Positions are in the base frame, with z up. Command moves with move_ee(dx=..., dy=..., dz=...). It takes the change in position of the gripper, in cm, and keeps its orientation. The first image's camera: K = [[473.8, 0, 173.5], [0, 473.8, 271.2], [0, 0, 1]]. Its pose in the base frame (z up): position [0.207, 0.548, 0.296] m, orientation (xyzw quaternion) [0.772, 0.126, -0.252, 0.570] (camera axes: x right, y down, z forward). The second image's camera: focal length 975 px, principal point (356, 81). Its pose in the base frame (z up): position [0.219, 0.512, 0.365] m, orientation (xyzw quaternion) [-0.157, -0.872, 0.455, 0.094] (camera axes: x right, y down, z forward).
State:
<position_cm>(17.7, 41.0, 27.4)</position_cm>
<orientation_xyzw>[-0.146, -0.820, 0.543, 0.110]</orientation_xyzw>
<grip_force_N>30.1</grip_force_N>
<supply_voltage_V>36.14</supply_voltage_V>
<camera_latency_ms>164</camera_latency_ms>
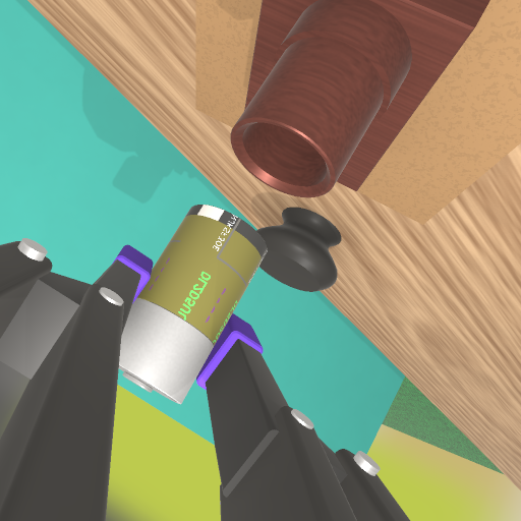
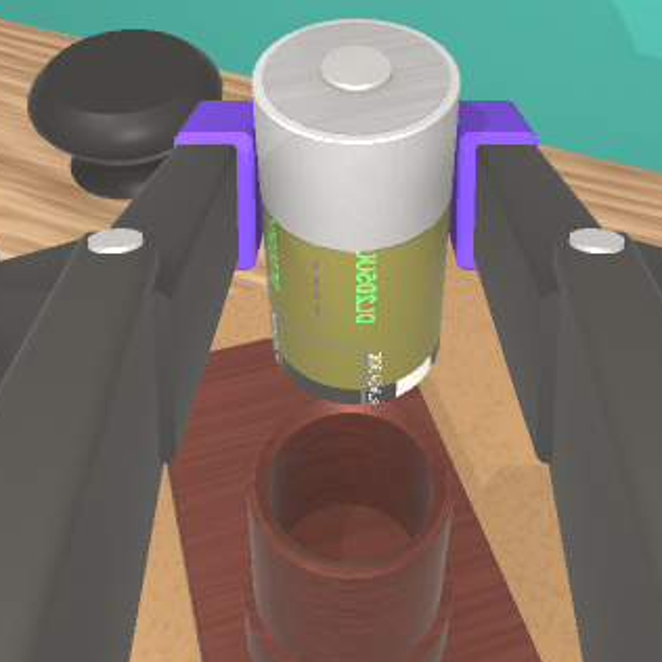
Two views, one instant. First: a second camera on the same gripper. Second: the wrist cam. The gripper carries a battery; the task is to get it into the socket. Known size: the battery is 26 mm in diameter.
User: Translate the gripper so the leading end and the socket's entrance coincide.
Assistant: move_ee(dx=0.4, dy=0.8, dz=-2.3)
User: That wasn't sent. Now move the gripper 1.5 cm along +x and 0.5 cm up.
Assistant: move_ee(dx=1.5, dy=0.0, dz=0.5)
